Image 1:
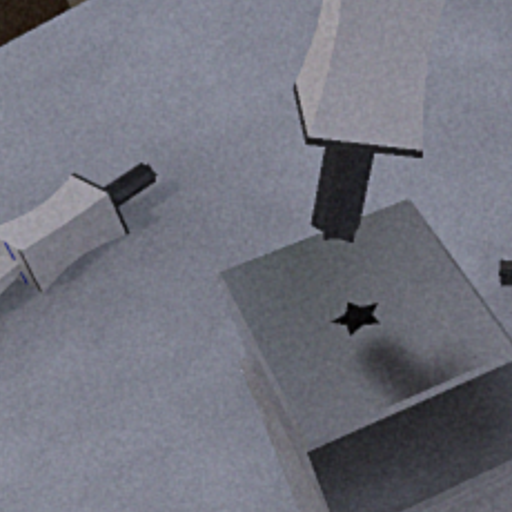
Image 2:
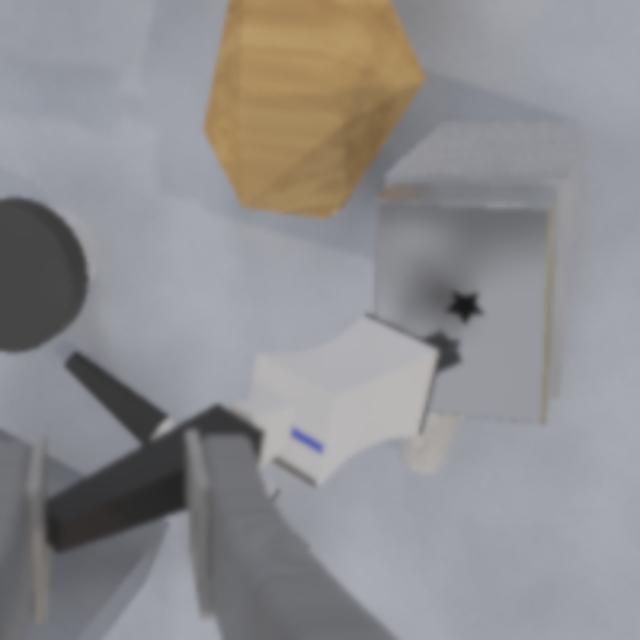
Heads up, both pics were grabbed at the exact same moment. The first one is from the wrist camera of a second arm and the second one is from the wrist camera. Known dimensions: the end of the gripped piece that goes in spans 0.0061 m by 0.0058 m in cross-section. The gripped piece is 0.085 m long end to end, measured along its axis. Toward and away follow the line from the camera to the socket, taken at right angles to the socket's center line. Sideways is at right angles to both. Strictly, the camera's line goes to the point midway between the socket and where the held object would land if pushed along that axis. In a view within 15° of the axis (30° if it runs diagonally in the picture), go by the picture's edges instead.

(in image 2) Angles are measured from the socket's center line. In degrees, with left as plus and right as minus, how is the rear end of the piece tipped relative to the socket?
+22°

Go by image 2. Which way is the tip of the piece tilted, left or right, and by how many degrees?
Right, 22 degrees

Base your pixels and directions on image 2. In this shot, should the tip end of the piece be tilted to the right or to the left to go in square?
It should be tilted to the left.

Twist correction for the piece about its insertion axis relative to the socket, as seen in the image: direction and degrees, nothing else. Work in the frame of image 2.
counterclockwise 13°

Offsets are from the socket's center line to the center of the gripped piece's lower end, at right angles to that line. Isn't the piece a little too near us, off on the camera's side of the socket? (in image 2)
No

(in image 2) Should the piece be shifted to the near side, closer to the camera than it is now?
Yes

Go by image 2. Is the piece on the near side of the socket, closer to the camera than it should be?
No

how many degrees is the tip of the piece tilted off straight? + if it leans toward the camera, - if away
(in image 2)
+10°

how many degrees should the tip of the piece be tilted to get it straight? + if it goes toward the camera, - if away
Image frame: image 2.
-10°

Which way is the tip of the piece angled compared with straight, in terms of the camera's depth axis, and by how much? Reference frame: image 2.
Toward the camera, 10°
